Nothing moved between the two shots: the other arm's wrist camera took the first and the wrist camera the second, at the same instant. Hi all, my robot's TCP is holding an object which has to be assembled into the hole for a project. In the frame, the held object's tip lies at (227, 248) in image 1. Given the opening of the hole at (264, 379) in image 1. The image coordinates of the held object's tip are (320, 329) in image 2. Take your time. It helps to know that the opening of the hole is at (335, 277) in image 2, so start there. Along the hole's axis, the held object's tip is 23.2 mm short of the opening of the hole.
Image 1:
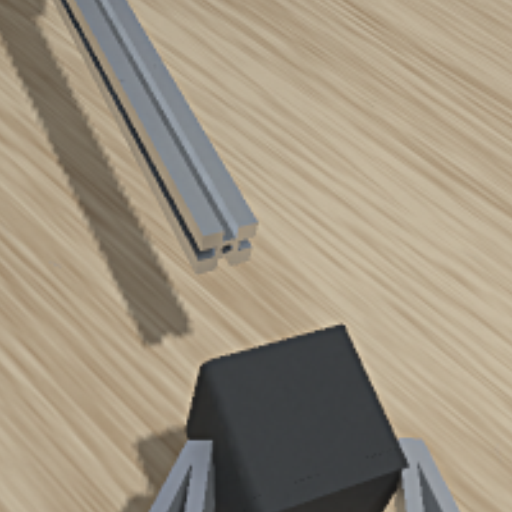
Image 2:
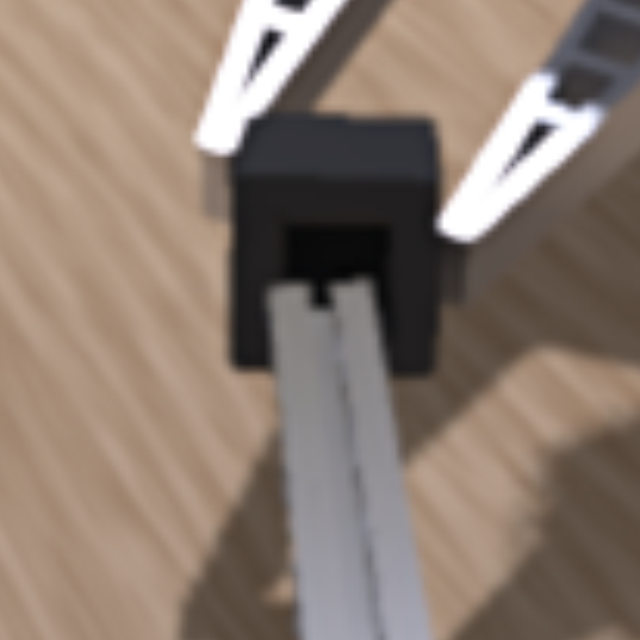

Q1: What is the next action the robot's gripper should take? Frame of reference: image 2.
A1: Swing the object's back end 4.4° to the left and 5.2° nearer to the camera, pivoting on its tip. Roll it 2.6° clockwise, as seen from its back end. Shift the object 1 mm to the right and 3 mm further from the camera. Then guide it straight in.
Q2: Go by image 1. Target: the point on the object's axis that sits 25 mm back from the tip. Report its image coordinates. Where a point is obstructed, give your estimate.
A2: (171, 149)
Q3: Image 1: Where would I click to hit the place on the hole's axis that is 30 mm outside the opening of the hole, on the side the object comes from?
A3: (204, 229)
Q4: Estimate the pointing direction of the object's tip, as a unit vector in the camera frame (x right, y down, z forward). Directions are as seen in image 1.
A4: [0.48, 0.66, -0.57]
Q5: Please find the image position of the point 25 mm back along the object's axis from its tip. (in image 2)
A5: (336, 451)
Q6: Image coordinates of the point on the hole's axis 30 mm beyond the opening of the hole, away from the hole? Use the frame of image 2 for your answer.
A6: (332, 382)
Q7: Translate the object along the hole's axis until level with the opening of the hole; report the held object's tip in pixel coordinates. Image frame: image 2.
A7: (323, 252)
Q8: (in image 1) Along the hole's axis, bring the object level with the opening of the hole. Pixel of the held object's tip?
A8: (275, 367)
